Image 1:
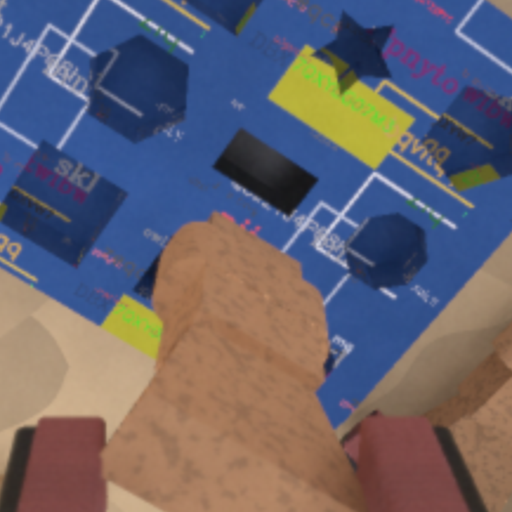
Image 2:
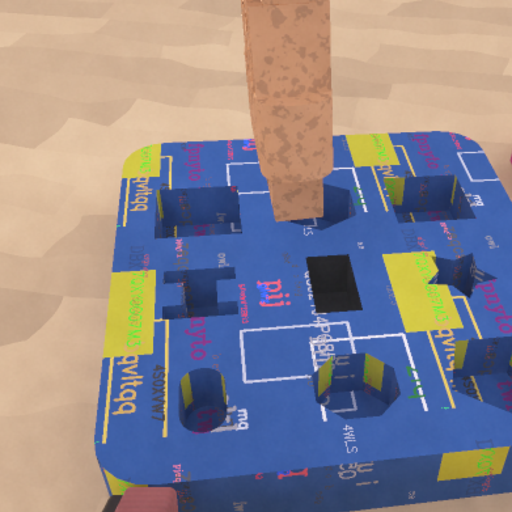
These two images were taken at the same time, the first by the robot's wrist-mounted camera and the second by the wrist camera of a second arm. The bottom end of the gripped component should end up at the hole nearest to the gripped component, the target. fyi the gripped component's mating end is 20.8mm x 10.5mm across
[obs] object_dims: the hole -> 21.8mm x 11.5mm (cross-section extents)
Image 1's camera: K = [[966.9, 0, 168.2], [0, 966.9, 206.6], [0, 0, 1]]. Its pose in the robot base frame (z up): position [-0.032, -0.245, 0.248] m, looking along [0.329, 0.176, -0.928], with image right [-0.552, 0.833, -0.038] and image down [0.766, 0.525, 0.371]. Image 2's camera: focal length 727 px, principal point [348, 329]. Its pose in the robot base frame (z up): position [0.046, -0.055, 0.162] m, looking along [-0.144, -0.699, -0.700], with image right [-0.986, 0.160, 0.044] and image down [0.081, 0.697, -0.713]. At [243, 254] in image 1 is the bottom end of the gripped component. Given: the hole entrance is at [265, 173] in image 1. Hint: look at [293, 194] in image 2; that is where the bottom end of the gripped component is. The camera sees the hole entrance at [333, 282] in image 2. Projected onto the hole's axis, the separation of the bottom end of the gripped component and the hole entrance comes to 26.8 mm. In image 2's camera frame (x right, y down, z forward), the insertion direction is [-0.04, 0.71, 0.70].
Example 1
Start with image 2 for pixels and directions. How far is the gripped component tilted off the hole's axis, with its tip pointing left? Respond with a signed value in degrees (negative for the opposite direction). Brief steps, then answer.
Tip at [293, 194]
30 mm back along its center line: [285, 63]
If it were straight, that would be at [291, 65]
The difference has a component of 6.2 px left
At about 5.11 px/mm, that's 6.2 / 5.11 = 1.2 mm
Its tail end leans asin(1.2 / 30) = 2° that way, so its tip points right
Final answer: -2
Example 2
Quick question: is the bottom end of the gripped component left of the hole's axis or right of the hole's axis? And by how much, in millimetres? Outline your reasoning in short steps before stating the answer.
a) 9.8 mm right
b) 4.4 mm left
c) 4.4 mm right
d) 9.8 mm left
Tip at [293, 194], hole at [333, 282]
Gap along the axis ≈ 26.8 mm
Pushed straight in, it lands at [294, 284]
Its miss has a component of 39.0 px left
Scale that way ≈ 3.98 px/mm
Offset = 39.0 / 3.98 = 9.8 mm
Final answer: d
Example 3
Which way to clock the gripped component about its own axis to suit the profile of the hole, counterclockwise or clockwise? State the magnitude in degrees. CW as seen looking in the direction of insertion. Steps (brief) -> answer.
Across its tip, its midline runs from [271, 196] to [315, 192]
Matched to the hole, that would run from [270, 196] to [315, 192]
So it's rolled about 2° counterclockwise
Final answer: 2° clockwise
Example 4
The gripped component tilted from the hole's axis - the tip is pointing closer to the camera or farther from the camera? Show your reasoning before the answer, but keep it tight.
Tip at [293, 194]
30 mm back along its center line: [285, 63]
If it were straight, that would be at [291, 65]
The difference has a component of 1.8 px farther from the camera
At about 2.25 px/mm, that's 1.8 / 2.25 = 0.8 mm
Its tail end leans asin(0.8 / 30) = 2° that way, so its tip points closer to the camera
Final answer: closer
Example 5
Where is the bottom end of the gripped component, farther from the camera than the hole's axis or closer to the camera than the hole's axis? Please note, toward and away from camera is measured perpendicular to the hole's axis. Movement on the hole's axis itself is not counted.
closer
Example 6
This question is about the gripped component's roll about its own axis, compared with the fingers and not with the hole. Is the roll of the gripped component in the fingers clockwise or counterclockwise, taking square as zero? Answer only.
clockwise
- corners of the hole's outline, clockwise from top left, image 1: [240, 127], [319, 179], [289, 217], [211, 167]
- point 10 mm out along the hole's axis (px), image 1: [268, 188]
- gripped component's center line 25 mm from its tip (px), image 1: [241, 314]
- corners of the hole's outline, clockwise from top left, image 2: [305, 257], [348, 254], [363, 310], [316, 313]
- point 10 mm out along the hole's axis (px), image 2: [334, 251]
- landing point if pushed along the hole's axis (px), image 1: [239, 206]
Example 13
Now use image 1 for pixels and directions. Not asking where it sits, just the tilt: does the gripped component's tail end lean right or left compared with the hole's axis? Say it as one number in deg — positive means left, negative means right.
3
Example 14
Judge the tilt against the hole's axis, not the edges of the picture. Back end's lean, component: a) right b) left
b
